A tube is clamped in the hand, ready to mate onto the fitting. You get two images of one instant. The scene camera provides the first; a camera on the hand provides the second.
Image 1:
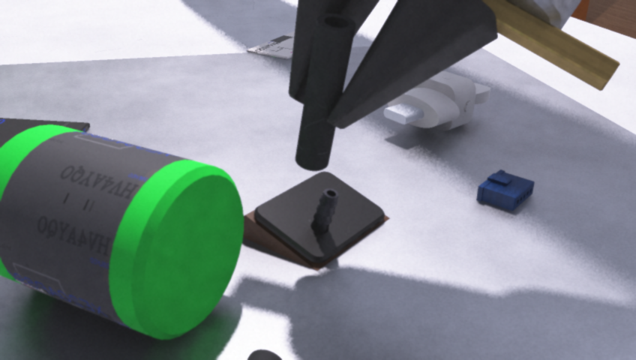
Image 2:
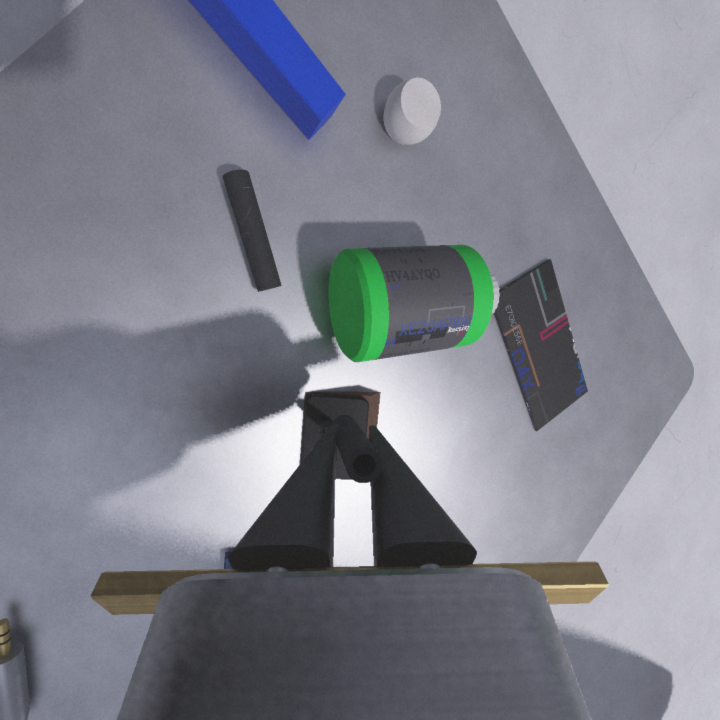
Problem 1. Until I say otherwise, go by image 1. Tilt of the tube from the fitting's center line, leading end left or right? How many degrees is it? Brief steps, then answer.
Leading end at x=311, y=161
30 mm back along its center line: x=326, y=76
If it were straight, that would be at x=337, y=77
The difference has a component of 10.4 px left
At about 3.55 px/mm, that's 10.4 / 3.55 = 2.9 mm
Its back end leans asin(2.9 / 30) = 6° that way, so its leading end points right
Final answer: Right, 6°

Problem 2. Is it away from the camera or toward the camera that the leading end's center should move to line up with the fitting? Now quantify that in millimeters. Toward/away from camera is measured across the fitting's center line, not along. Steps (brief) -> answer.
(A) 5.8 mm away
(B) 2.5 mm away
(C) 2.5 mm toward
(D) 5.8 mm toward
Image 1: leading end at x=311, y=161, fitting at x=331, y=193
Image 2: leading end at x=344, y=427, fitting at x=326, y=432
Let g be the gap along the axis, d the offset away from image 1's camera, and s the offset to the right in image 1
s ≈ -9.0 mm
In image 1 it looks 7.4 mm out along the axis: 0.8 g + 0.59 d + 0.02 s = 7.4
In image 2 it looks -1.9 mm out along the axis: 0.32 g + 0.87 d + 0.37 s = -1.9
Solving: g = 11.3 mm, d = -2.5 mm
Final answer: B

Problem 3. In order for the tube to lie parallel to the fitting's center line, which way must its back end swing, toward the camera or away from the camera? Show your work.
If it were straight, the tube would be seen about 56° from end-on
It's seen about 54° from end-on
Its back end leans 56 - 54 = 2° toward the camera, so its leading end points away from the camera
Final answer: Away
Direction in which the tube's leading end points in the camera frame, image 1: [-0.15, 0.78, 0.61]
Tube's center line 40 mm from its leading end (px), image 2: x=360, y=458
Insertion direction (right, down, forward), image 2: [-0.09, -0.13, 0.99]
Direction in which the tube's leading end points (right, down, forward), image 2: [-0.17, -0.05, 0.98]
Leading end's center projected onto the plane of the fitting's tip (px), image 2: x=342, y=419
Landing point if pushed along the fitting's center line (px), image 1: x=303, y=188

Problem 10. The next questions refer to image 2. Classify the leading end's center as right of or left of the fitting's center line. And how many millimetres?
Right, 7.7 mm

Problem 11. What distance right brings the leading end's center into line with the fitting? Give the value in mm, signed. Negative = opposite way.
-7.7

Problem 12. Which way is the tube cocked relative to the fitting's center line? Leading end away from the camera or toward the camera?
Away

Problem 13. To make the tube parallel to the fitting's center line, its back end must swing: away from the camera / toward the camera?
Away
